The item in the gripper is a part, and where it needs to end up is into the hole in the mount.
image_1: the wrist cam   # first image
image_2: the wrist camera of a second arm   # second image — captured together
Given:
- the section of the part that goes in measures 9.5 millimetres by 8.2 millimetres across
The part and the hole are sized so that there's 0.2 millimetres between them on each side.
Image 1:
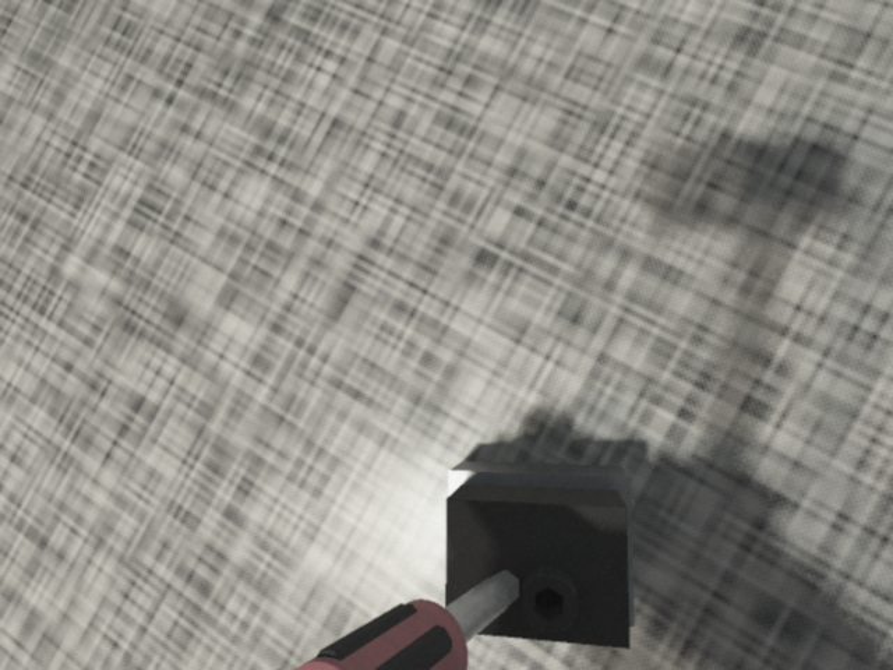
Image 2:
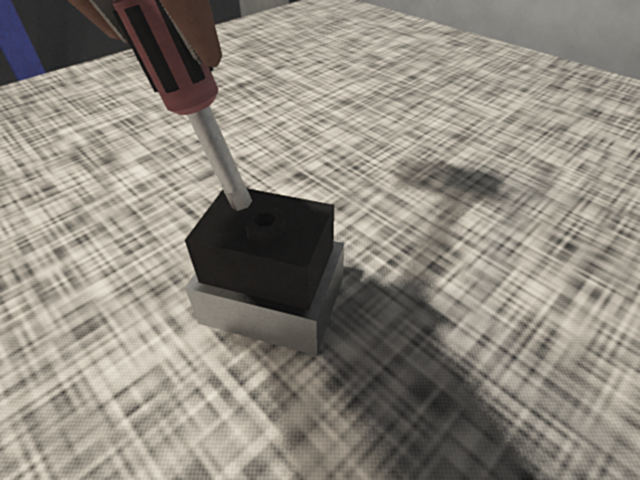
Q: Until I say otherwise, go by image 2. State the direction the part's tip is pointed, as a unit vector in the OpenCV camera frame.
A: [0.26, 0.75, 0.61]
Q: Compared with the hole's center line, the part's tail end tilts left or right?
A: Left
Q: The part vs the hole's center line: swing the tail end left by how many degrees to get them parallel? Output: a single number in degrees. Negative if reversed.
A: -13
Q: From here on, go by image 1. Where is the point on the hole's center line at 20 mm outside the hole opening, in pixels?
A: (547, 632)
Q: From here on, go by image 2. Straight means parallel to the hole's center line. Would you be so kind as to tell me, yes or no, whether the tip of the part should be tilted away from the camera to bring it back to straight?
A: Yes
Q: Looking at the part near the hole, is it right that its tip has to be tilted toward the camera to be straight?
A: No
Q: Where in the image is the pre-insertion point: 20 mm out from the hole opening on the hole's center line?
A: (259, 182)
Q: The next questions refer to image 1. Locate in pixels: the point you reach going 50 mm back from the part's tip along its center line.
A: (426, 647)
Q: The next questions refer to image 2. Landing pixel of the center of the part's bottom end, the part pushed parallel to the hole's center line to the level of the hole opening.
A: (242, 207)
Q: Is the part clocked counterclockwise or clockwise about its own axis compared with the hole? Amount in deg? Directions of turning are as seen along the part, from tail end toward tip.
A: 0°
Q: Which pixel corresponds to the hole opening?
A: (264, 219)
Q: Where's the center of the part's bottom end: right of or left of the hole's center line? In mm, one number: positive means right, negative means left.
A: -8.5
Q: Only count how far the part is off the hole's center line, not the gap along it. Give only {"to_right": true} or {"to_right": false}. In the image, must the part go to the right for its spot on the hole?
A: {"to_right": true}
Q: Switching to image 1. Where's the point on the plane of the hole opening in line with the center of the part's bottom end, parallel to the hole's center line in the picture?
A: (507, 584)
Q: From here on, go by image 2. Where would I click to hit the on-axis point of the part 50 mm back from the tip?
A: (192, 98)
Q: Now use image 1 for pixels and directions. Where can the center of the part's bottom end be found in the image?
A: (506, 585)
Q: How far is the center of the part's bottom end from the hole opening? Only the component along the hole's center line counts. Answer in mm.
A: 1.2 mm
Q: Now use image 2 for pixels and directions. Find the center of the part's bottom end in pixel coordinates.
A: (242, 205)
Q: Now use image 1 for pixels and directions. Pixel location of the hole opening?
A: (548, 604)
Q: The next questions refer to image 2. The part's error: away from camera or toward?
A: Away from the camera.
